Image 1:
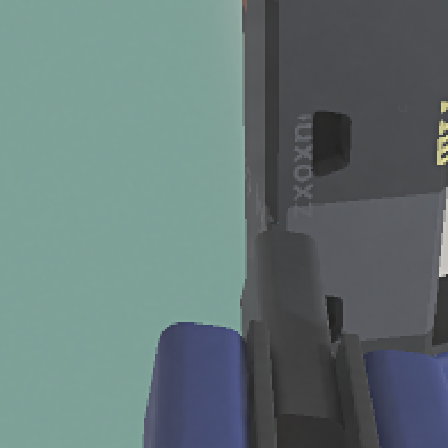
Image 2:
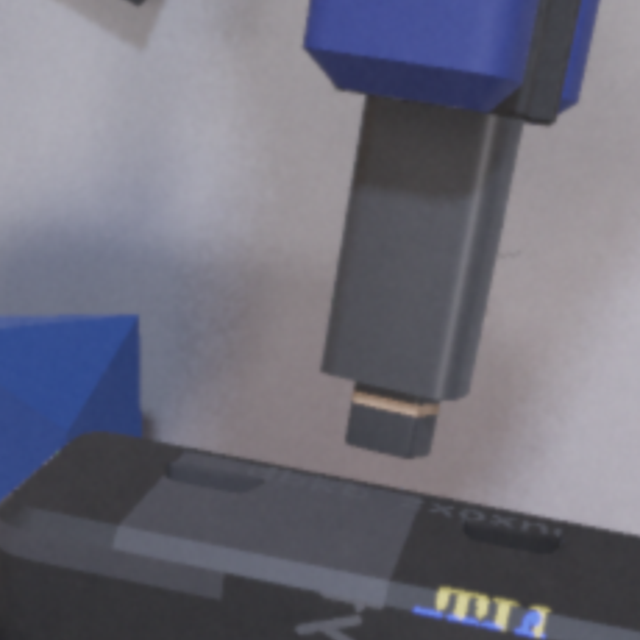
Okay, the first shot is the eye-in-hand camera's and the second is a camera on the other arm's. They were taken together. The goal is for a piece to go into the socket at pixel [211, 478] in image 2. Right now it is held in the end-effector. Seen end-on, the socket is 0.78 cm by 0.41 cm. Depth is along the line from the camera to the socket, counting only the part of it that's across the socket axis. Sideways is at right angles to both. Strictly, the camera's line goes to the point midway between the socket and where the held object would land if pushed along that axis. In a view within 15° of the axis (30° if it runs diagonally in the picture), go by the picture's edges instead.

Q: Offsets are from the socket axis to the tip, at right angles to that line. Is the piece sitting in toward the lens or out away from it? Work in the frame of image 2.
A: out
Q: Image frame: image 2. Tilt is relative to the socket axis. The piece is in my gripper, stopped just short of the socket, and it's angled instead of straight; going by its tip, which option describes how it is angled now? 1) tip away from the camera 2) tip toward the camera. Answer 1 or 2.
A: 2
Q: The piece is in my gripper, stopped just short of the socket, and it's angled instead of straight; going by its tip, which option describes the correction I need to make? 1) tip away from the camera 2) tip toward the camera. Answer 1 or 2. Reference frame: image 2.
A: 1
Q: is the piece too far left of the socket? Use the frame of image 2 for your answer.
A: no
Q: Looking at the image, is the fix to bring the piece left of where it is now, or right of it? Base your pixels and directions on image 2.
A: The fix is to bring it left.
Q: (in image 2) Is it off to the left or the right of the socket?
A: right
